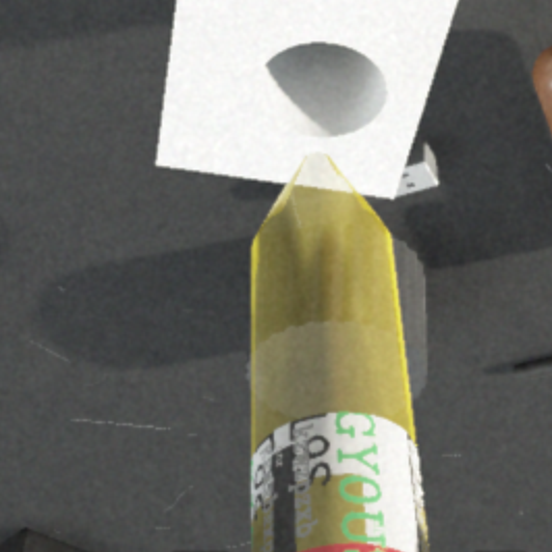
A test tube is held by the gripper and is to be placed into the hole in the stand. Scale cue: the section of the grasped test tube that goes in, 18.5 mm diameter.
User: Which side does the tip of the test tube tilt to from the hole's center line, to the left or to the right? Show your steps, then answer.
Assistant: Tip at (317, 163)
50 mm back along its center line: (335, 473)
If it were straight, that would be at (297, 489)
The difference has a component of 36.7 px to the right
At about 8.94 px/mm, that's 36.7 / 8.94 = 4.1 mm
Its rear end leans asin(4.1 / 50) = 5° that way, so its tip points to the left
Answer: Left
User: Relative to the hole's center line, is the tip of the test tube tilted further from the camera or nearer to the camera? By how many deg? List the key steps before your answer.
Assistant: If it were straight, the test tube would be seen about 47° from end-on
It's seen about 43° from end-on
Its rear end leans 47 - 43 = 4° nearer to the camera, so its tip points further from the camera
Answer: 4 degrees further
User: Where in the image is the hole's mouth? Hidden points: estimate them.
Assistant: (321, 91)
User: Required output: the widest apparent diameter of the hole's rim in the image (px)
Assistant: 132
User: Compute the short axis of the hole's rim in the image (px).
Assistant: 96
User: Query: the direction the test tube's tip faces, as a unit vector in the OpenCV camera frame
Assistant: [-0.09, -0.61, 0.79]
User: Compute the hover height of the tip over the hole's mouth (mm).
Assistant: 15.5
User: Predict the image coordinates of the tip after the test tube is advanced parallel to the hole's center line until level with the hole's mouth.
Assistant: (321, 89)
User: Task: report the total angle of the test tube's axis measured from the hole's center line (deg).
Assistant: 6
